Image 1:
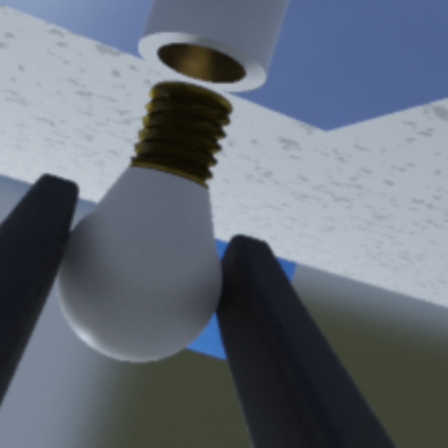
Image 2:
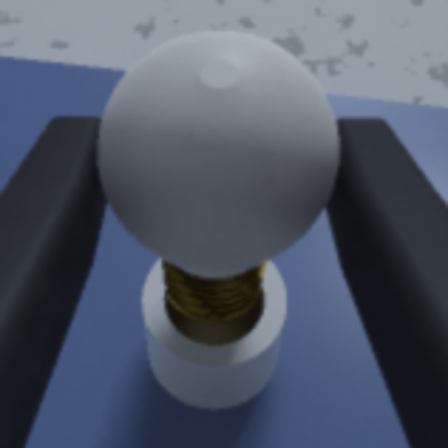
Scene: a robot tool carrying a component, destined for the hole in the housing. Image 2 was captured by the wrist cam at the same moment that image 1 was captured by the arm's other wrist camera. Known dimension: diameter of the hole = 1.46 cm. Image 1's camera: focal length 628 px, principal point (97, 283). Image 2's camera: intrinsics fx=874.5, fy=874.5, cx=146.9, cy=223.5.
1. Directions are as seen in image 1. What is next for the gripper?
It's lined up and straight, so guide it straight in.
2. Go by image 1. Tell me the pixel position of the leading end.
(192, 97)
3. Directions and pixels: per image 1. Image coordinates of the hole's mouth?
(200, 64)
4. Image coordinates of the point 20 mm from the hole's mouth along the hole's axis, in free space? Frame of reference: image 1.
(164, 185)
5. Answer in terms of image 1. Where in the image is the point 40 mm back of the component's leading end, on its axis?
(120, 338)
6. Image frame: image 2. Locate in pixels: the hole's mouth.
(214, 298)
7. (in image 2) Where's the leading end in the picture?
(212, 280)
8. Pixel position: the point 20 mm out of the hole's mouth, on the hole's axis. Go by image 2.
(216, 226)
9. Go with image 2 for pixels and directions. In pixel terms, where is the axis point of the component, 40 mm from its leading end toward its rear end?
(218, 94)
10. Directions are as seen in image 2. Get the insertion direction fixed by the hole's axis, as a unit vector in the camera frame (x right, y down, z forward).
[0.05, 0.52, 0.85]
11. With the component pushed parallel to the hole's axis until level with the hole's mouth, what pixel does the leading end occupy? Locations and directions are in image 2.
(212, 298)
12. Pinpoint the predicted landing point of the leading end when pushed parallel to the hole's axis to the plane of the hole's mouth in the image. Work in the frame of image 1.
(202, 65)
